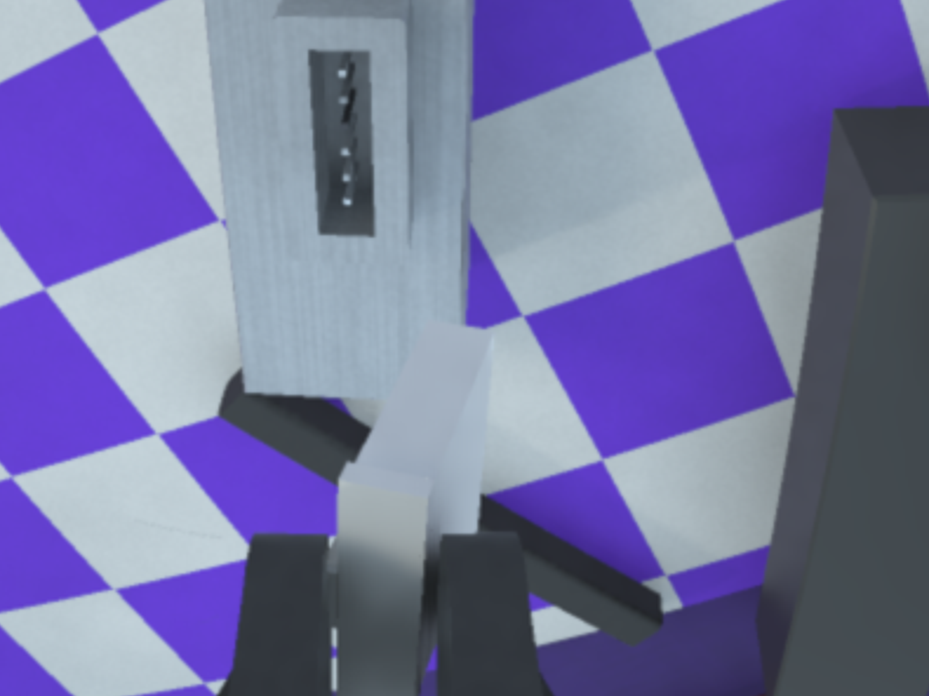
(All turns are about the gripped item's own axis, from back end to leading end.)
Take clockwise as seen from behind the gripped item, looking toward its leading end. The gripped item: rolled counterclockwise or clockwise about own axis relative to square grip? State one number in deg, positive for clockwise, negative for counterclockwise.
+2

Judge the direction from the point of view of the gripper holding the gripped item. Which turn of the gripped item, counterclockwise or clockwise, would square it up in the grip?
Counterclockwise

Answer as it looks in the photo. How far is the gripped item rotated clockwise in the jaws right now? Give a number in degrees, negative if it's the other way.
+2
